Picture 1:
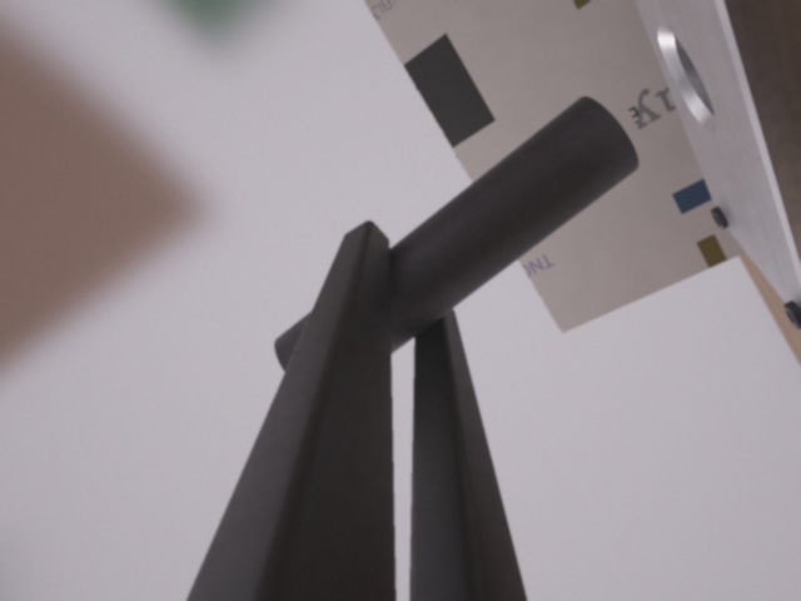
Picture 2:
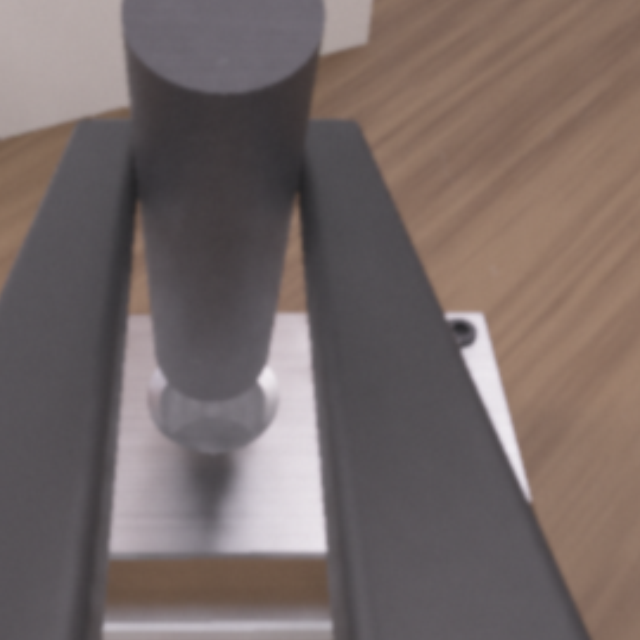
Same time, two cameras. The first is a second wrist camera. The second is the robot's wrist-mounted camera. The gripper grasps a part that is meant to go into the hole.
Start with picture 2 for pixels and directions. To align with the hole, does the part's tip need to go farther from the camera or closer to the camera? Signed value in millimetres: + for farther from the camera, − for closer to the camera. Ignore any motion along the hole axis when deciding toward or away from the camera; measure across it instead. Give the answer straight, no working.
2.3
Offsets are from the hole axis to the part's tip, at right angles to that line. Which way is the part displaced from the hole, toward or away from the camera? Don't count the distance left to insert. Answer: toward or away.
toward
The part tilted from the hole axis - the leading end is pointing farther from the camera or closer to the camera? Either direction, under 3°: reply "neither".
Farther
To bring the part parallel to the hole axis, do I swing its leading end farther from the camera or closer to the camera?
Closer
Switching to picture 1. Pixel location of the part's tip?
(607, 134)
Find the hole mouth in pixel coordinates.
(686, 80)
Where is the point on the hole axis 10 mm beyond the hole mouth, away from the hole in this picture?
(632, 112)
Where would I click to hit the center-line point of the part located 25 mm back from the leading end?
(500, 217)
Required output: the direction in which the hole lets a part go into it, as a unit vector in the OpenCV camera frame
[0.81, -0.43, -0.40]
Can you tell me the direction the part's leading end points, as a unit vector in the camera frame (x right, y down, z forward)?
[0.78, -0.60, -0.16]
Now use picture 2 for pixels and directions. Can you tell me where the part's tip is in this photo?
(212, 346)
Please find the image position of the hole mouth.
(213, 395)
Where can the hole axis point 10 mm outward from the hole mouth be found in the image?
(212, 357)
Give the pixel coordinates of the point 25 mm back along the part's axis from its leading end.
(214, 274)
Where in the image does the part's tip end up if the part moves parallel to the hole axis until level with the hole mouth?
(212, 407)
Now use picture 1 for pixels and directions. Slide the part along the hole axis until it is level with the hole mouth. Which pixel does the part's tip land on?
(691, 85)
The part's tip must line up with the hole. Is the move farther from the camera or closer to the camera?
Farther
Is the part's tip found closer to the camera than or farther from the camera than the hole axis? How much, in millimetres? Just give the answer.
1.9 mm closer
